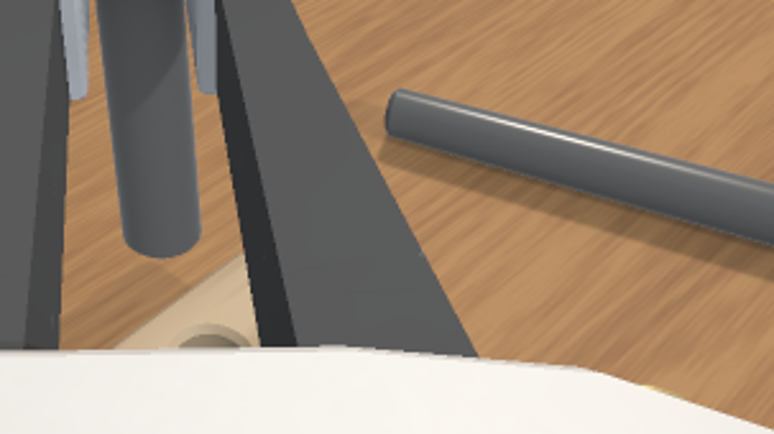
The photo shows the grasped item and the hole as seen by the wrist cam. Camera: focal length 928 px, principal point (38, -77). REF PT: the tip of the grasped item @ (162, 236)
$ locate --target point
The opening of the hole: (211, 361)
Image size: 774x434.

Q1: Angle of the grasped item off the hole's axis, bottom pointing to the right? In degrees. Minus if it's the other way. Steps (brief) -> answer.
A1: Bottom at (162, 236)
30 mm back along its center line: (145, 67)
If it were straight, that would be at (150, 73)
The difference has a component of 4.8 px to the left
At about 7.29 px/mm, that's 4.8 / 7.29 = 0.7 mm
Its top leans asin(0.7 / 30) = 1° that way, so its bottom points to the right
Final answer: 1

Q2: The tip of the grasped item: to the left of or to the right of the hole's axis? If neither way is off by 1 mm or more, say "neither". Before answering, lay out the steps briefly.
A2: Bottom at (162, 236), hole at (211, 361)
Gap along the axis ≈ 24.6 mm
Pushed straight in, it lands at (170, 349)
Its miss has a component of 40.2 px to the left
Scale that way ≈ 6.27 px/mm
Offset = 40.2 / 6.27 = 6.4 mm
Final answer: left

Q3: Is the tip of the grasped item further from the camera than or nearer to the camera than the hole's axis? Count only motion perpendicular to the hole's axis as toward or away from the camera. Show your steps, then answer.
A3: Bottom at (162, 236), hole at (211, 361)
Gap along the axis ≈ 24.6 mm
Pushed straight in, it lands at (170, 349)
Its miss has a component of 12.1 px further from the camera
Scale that way ≈ 5.34 px/mm
Offset = 12.1 / 5.34 = 2.3 mm
Final answer: further

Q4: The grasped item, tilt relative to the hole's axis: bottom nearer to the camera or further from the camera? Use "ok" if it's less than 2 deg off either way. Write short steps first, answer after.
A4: Bottom at (162, 236)
30 mm back along its center line: (145, 67)
If it were straight, that would be at (150, 73)
The difference has a component of 6.6 px further from the camera
At about 4.25 px/mm, that's 6.6 / 4.25 = 1.6 mm
Its top leans asin(1.6 / 30) = 3° that way, so its bottom points nearer to the camera
Final answer: nearer

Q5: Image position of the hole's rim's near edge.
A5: (213, 395)

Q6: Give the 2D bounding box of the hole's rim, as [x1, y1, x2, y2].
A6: [172, 329, 250, 395]

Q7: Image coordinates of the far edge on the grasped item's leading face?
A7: (161, 215)

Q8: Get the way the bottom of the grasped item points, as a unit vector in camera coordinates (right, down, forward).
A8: [0.13, 0.91, 0.39]

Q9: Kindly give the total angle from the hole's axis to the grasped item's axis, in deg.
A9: 3

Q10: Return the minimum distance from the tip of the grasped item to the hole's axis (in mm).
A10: 6.8
